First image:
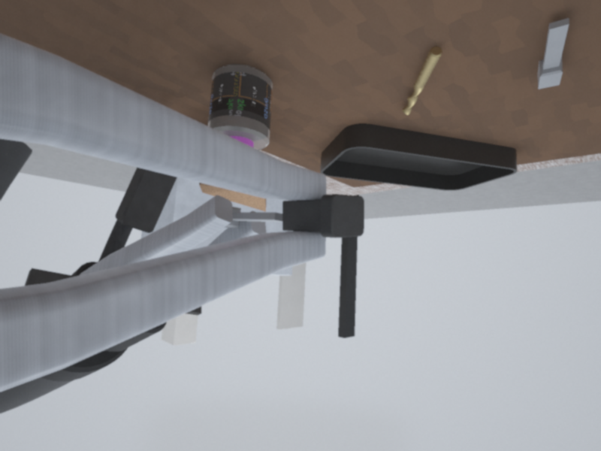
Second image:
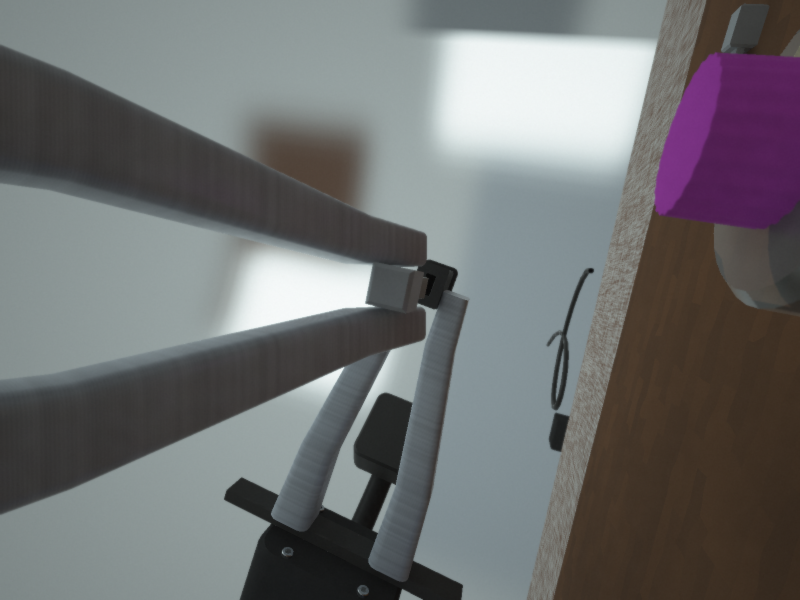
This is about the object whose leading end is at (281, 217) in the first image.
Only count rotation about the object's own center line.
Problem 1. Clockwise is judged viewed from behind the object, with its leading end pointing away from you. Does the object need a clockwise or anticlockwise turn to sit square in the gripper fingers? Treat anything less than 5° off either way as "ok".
anticlockwise

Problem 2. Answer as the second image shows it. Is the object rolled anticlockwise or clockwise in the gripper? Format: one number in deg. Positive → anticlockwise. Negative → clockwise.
-11
